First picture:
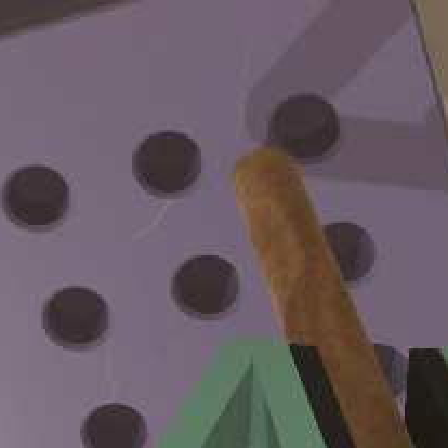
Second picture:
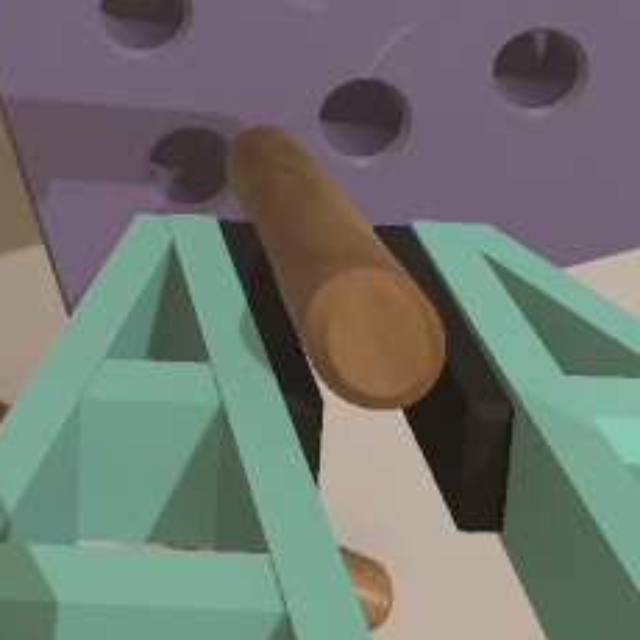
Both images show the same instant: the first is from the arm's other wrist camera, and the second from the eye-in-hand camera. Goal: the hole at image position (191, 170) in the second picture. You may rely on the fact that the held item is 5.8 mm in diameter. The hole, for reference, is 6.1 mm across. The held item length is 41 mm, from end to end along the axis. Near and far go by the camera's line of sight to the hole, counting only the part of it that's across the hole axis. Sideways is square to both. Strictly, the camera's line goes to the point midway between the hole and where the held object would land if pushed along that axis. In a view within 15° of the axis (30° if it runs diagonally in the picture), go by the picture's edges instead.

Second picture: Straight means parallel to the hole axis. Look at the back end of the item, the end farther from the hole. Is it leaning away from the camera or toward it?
Toward it
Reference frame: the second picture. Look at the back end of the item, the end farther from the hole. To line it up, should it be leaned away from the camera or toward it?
Away
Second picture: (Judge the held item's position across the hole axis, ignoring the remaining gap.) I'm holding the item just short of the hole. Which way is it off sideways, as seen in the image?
Right.
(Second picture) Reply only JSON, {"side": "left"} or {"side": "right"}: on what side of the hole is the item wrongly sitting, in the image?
{"side": "right"}
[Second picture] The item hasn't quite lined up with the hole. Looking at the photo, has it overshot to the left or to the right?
It has overshot to the right.
